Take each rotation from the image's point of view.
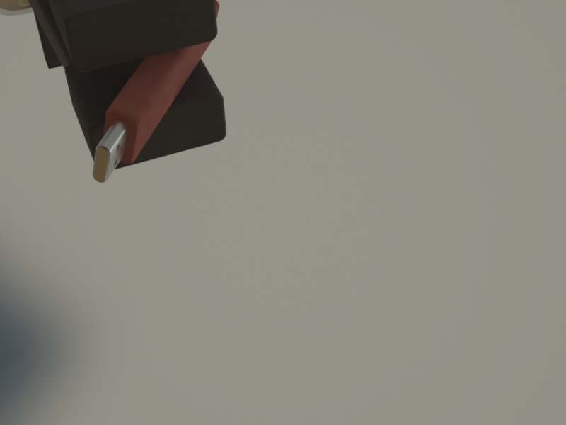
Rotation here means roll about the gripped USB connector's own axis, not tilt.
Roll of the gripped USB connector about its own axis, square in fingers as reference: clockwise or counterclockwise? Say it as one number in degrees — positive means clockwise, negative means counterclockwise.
15

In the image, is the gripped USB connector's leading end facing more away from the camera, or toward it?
Toward
